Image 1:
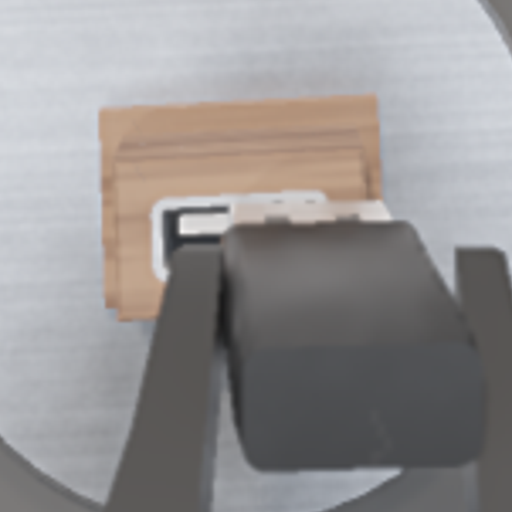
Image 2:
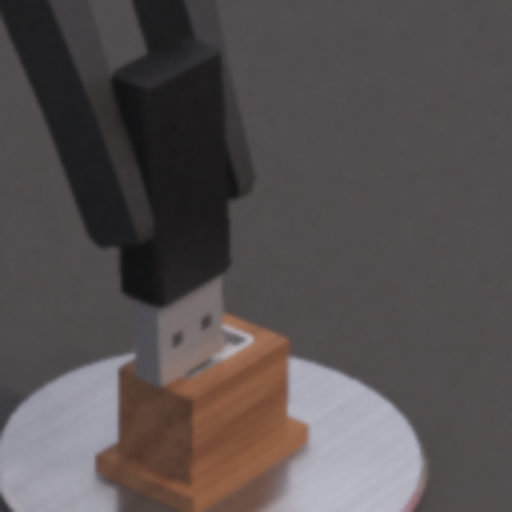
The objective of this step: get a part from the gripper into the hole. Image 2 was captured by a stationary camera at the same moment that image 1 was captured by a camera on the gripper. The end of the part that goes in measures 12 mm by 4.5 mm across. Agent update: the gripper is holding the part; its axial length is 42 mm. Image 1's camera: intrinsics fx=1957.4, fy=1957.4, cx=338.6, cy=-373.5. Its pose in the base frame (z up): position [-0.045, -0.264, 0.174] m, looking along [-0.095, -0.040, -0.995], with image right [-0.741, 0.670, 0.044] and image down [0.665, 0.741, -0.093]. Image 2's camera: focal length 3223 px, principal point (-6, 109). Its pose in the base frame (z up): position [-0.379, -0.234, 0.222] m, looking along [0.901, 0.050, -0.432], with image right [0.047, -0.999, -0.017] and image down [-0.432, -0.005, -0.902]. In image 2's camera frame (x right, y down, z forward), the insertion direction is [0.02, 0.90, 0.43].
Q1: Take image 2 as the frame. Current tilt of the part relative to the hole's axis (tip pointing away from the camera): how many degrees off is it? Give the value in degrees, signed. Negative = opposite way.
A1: 1
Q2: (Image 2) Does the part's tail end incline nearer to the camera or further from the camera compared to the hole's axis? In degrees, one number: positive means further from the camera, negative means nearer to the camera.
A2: -1
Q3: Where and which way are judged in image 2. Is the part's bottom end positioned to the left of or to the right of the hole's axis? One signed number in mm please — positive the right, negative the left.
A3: -3.0
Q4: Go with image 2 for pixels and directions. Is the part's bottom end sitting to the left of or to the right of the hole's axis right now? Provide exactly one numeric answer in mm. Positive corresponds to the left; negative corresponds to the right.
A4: 3.0
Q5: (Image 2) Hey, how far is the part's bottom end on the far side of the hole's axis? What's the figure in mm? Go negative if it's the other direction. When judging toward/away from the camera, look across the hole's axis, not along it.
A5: -4.1
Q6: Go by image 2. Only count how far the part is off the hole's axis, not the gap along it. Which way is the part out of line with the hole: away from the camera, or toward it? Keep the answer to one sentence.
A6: It is out of line toward the camera.
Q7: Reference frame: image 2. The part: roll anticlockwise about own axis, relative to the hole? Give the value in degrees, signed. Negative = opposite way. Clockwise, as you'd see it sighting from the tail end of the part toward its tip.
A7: -3
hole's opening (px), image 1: (241, 235)
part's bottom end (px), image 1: (306, 230)
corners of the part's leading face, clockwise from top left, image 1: (229, 202), (383, 200), (383, 258), (229, 262)
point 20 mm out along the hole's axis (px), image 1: (239, 300)
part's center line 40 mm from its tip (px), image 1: (359, 394)
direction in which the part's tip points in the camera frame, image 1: [-0.09, 0.07, 0.99]
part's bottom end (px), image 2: (180, 364)
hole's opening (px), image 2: (204, 351)
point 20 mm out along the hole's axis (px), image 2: (206, 211)
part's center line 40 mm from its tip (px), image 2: (167, 78)
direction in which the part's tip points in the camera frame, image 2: [0.07, 0.89, 0.45]
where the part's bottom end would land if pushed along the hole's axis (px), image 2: (180, 367)
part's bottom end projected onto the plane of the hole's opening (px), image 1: (306, 229)
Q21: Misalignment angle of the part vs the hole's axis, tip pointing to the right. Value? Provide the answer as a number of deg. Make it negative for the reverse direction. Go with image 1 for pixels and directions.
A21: -3
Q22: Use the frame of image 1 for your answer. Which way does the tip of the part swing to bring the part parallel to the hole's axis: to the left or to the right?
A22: right
